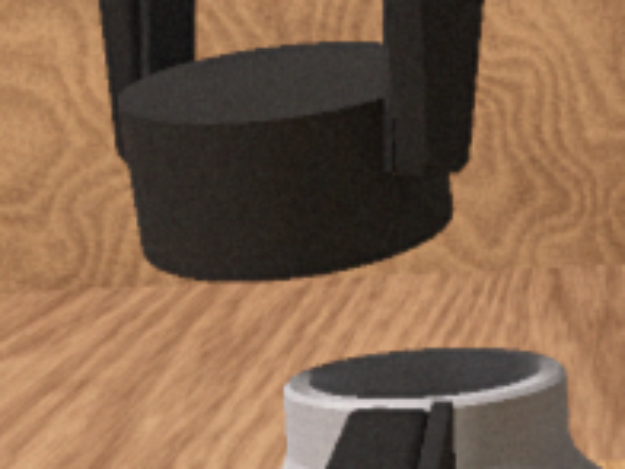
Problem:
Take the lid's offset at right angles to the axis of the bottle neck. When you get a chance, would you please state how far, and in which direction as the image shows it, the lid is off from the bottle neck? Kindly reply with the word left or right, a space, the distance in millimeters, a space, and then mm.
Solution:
left 18.5 mm
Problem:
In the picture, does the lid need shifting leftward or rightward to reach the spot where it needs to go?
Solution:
It needs shifting rightward.
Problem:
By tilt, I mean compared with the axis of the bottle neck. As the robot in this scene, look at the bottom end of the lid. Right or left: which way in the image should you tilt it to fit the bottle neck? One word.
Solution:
left
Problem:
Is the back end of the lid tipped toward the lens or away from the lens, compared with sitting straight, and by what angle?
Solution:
Toward the lens, 10°
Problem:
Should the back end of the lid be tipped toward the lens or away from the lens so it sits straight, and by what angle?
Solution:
Away from the lens, 10°
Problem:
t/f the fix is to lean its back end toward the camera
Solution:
false
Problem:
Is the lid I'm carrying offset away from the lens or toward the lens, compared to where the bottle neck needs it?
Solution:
It's offset away from the lens.
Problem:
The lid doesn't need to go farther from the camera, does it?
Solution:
No, it doesn't.
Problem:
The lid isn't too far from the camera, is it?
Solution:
Yes, it is.
